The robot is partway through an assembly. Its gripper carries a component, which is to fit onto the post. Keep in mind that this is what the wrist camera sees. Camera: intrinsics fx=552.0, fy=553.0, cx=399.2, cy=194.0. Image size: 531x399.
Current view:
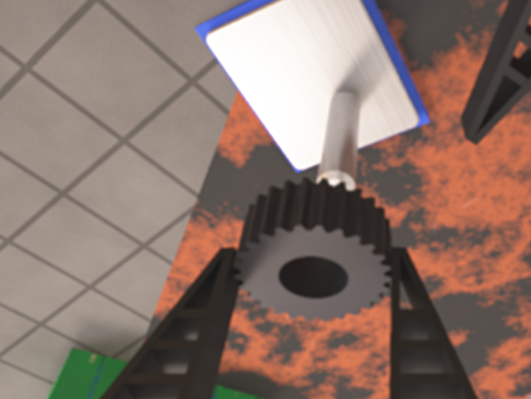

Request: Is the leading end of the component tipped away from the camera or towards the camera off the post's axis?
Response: towards

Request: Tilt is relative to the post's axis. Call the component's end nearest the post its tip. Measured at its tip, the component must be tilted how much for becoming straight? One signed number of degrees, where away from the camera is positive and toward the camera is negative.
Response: +4°

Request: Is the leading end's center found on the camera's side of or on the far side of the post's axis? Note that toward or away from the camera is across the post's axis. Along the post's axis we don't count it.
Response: camera's side

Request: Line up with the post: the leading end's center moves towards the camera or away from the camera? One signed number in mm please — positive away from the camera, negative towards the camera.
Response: +22.9

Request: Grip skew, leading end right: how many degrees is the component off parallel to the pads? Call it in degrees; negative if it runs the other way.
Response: -1

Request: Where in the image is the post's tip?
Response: (335, 189)

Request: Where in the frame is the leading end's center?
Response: (318, 230)

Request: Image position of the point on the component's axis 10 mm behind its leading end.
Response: (315, 264)

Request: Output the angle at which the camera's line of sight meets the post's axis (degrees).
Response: 40 degrees

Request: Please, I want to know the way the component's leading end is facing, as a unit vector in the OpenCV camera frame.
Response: [-0.02, -0.70, 0.71]

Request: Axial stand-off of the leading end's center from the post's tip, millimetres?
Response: 43.1 mm

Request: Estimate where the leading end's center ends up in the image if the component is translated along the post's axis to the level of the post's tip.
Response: (333, 129)

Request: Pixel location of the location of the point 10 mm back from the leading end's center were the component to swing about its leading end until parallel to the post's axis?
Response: (314, 261)

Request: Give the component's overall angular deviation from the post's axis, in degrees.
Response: 5 degrees
